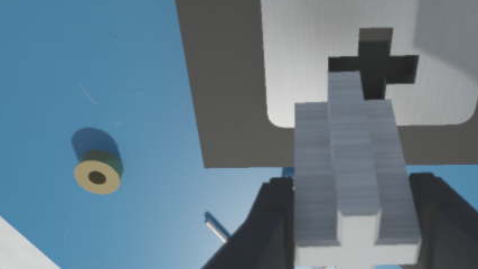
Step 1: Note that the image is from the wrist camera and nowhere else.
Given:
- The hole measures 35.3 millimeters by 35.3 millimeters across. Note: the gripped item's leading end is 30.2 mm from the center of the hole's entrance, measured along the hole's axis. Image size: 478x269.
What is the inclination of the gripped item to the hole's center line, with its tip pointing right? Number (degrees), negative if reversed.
1
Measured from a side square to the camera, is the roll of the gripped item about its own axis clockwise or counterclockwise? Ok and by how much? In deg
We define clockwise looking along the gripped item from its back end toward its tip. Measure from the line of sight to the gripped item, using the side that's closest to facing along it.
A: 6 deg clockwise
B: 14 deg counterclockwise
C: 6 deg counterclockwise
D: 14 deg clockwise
A
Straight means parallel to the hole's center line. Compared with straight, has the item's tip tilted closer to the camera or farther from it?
Closer to the camera.
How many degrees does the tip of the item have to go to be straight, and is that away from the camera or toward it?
2°, away from the camera
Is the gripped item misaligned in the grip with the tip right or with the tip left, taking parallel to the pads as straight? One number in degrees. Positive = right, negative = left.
0
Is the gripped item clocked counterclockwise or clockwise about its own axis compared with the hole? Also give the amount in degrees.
Counterclockwise, 1 deg
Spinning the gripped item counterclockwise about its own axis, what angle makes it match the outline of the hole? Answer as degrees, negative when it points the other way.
-1
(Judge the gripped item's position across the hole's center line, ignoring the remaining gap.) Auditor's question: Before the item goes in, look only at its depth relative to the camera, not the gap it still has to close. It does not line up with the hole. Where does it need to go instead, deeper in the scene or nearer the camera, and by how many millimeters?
Deeper in the scene, 4 mm
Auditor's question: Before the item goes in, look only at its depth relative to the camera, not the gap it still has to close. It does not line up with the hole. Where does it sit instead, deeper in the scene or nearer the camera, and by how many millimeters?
Nearer the camera, 4 mm
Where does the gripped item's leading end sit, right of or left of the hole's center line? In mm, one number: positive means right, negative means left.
-14
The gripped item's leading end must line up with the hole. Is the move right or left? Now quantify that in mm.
Right, 14 mm
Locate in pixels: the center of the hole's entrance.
[372, 70]
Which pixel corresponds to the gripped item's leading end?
[342, 111]
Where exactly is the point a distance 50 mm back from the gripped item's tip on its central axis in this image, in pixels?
[352, 214]
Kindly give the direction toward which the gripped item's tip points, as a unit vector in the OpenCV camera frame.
[0.01, -0.72, 0.70]
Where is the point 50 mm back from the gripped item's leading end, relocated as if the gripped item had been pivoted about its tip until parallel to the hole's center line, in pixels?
[354, 210]
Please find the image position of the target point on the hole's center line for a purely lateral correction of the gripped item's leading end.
[381, 113]
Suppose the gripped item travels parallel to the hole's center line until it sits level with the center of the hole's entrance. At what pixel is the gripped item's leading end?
[336, 68]
